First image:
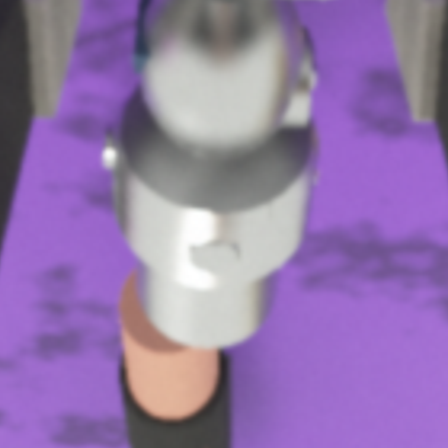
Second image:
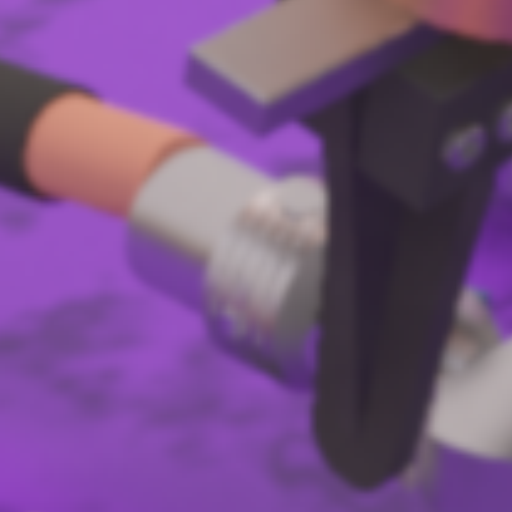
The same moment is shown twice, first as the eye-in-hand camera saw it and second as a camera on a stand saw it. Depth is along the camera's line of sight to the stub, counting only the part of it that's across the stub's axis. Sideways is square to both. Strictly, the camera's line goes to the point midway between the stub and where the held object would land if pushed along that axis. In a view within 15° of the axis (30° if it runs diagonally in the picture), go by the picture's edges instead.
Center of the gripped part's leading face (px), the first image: (206,277)
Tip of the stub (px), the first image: (167,302)
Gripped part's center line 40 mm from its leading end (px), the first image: (219,77)
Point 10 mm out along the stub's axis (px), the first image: (164,267)
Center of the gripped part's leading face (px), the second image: (180,217)
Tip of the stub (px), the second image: (179,184)
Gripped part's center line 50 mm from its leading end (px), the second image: (445,359)
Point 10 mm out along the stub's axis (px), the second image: (232,202)
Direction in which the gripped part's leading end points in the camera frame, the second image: [-0.79, -0.28, 0.54]
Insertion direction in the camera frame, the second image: [-0.82, -0.16, 0.54]
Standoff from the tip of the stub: 6 mm
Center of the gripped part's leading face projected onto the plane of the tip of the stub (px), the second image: (148,205)
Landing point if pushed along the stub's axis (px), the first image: (207,298)

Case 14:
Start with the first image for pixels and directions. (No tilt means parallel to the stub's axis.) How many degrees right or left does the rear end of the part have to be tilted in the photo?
3° left.

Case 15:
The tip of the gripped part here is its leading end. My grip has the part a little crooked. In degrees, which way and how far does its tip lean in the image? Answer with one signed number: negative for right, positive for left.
3°

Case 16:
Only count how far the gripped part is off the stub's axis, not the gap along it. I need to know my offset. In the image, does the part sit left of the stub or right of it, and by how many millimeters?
Right of it, 6 mm

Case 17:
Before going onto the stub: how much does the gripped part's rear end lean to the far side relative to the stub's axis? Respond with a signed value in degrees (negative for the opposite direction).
6

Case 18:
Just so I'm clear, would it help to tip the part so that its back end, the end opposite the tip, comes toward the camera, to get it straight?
Yes

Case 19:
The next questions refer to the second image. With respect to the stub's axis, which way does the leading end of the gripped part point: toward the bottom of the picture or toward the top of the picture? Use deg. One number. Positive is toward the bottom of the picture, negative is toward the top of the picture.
-7

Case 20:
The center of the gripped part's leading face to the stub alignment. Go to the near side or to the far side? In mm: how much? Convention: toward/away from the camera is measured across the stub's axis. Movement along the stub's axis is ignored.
Far side, 4 mm

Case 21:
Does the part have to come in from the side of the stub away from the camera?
No
